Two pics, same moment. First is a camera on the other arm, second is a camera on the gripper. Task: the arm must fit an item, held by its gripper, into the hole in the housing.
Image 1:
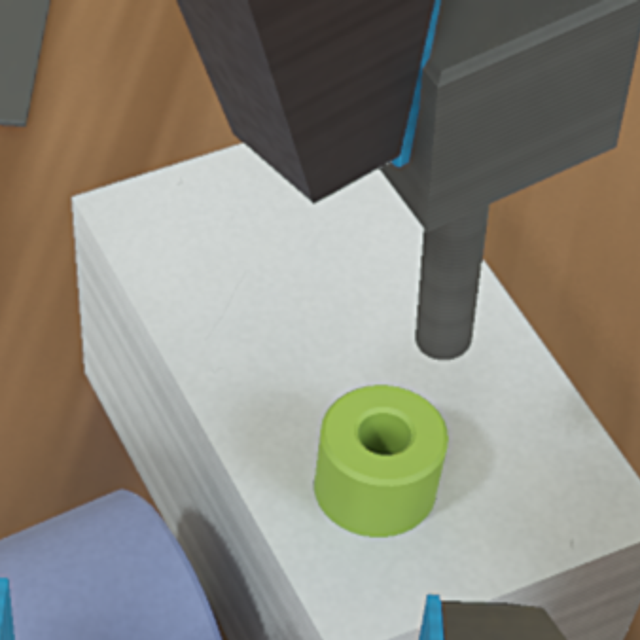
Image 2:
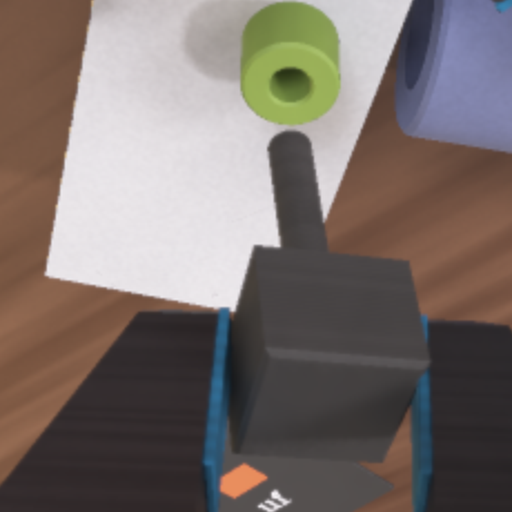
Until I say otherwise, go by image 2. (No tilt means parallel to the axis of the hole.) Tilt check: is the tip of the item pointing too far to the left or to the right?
left

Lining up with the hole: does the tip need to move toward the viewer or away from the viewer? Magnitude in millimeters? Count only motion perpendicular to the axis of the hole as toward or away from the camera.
3.9 mm away

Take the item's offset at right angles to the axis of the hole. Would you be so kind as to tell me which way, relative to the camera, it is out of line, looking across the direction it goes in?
Toward the camera
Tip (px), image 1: (443, 340)
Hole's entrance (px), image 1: (384, 431)
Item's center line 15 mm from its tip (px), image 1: (458, 194)
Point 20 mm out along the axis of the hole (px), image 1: (415, 254)
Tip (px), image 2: (289, 145)
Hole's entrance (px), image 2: (290, 87)
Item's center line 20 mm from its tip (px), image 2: (311, 295)
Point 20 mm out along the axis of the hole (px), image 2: (289, 216)
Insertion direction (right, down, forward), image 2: [0.00, -0.78, 0.62]
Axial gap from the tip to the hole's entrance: 14.4 mm
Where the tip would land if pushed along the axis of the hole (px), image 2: (289, 55)
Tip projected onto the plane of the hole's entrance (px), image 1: (418, 460)
